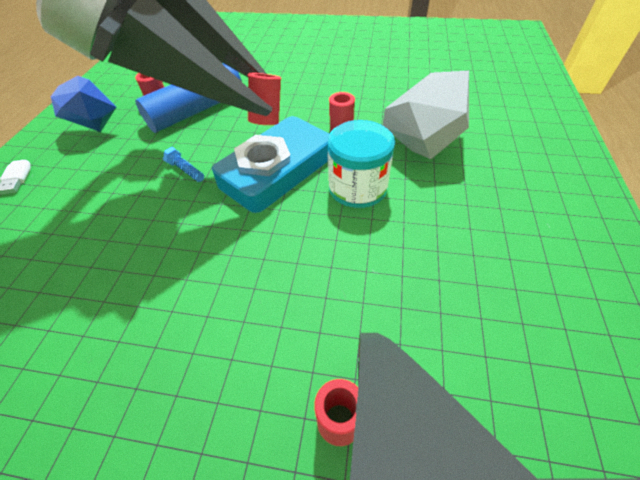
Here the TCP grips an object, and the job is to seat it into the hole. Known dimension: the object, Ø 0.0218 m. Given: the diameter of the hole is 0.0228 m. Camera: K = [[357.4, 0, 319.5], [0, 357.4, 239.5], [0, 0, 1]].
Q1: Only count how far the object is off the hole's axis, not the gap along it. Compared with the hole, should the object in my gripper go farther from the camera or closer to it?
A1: It should go closer to the camera.
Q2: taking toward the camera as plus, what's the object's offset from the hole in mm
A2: -2.1 mm
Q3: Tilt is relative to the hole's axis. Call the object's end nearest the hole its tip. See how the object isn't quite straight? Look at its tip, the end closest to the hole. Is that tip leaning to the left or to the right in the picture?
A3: Left
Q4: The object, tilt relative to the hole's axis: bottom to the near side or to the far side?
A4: Near side
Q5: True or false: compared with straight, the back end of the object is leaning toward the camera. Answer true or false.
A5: false
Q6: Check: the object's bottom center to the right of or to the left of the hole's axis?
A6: Right
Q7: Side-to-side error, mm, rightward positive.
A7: 5.3 mm
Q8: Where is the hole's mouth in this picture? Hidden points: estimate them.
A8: [261, 151]
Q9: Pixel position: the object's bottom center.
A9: [263, 121]
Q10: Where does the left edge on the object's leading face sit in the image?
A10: [247, 120]
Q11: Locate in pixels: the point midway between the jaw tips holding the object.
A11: [271, 100]
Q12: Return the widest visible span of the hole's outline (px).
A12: 31
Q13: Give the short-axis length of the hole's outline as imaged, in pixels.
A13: 19
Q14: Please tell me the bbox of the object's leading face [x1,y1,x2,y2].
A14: [247, 118, 279, 125]
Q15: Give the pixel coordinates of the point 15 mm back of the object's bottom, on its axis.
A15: [264, 99]
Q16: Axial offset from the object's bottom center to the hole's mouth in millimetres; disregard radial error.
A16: 23.1 mm
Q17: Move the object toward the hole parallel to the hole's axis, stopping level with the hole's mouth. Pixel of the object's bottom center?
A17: [268, 148]
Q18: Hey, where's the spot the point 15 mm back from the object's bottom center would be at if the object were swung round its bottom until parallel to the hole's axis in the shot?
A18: [259, 101]
